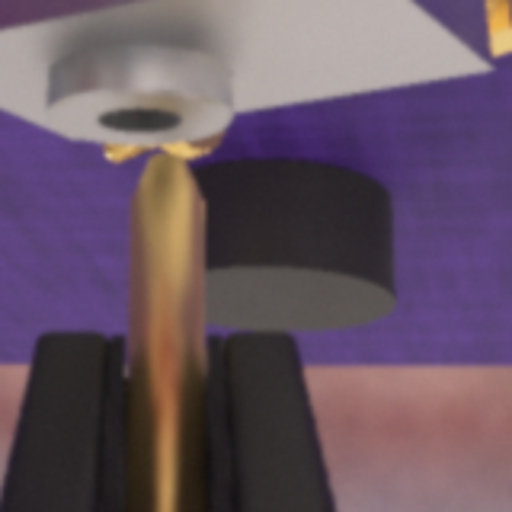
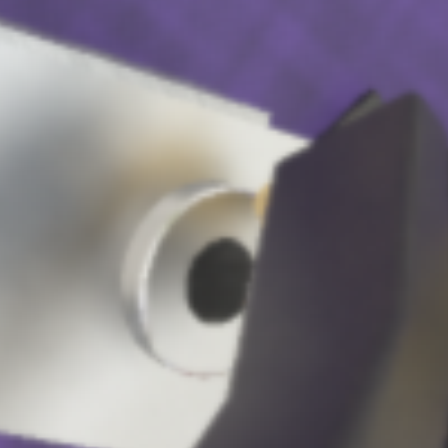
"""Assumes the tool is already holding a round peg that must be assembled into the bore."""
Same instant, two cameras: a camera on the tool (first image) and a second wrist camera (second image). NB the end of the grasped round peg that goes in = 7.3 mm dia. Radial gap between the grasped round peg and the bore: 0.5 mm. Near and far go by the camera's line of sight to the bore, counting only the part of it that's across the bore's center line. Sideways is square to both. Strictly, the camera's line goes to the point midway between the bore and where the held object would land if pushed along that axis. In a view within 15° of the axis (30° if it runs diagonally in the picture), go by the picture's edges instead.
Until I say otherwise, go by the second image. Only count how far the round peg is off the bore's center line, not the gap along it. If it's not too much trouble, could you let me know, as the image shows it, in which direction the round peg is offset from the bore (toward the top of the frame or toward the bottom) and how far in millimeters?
Toward the top of the frame, 8.5 mm
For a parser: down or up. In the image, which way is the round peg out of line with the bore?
up
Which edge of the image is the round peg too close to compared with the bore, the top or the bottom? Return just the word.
top
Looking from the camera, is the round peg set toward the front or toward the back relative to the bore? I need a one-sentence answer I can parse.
It is set toward the back.
